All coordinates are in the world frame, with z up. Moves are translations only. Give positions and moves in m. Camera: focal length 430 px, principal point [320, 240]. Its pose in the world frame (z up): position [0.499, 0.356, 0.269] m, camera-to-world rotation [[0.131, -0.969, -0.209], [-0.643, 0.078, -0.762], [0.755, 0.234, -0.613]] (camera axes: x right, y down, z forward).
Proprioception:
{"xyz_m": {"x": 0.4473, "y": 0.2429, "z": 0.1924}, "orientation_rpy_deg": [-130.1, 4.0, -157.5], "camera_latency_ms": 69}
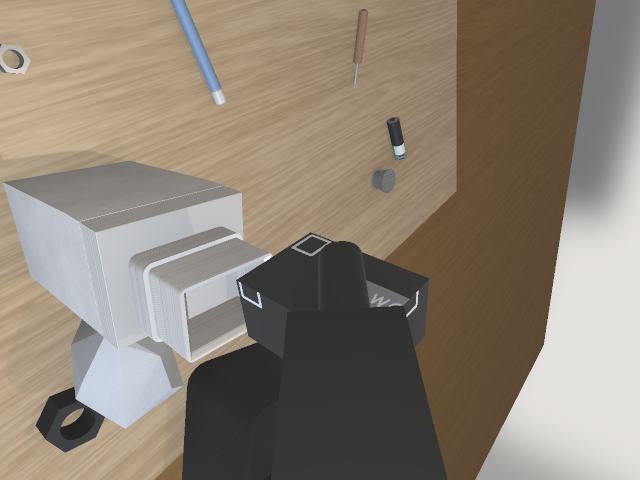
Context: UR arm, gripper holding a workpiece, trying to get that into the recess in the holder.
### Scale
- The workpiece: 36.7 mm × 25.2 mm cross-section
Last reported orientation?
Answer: [-130.1, 4.0, -157.5]

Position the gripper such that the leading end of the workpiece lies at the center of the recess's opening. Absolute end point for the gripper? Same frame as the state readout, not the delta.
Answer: {"x": 0.4306, "y": 0.2449, "z": 0.1696}
